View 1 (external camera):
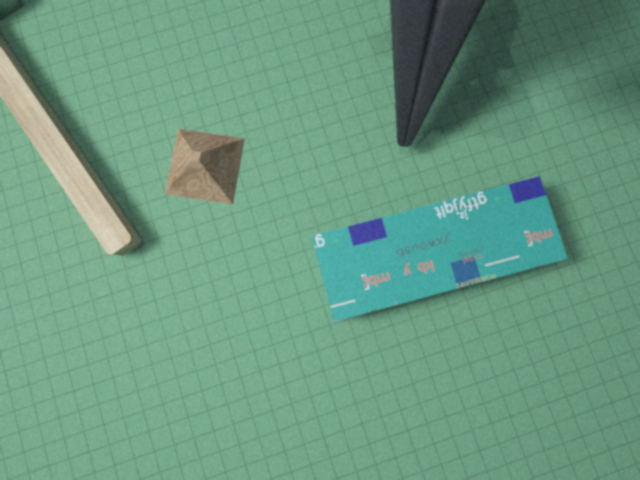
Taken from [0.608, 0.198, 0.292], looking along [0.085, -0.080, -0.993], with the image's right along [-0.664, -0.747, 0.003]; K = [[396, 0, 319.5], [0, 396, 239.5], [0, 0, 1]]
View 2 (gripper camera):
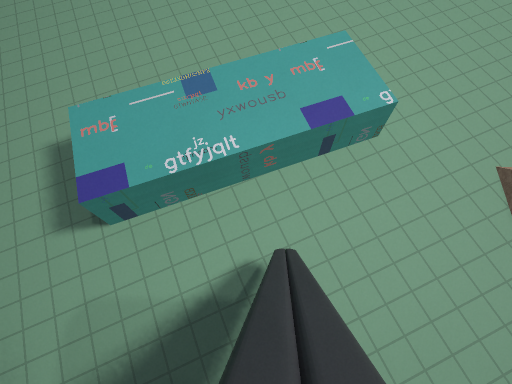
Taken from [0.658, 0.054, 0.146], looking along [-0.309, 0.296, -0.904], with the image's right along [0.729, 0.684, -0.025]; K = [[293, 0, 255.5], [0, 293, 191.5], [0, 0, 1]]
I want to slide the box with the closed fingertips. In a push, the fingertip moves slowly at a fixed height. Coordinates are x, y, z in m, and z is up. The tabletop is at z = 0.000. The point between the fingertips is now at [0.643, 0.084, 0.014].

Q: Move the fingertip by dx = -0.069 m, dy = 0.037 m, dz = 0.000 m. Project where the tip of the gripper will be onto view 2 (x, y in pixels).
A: [235, 122]

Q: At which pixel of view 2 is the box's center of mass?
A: [233, 122]

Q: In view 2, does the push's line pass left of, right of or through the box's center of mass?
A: Through it

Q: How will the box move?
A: It slides along with almost no turn.
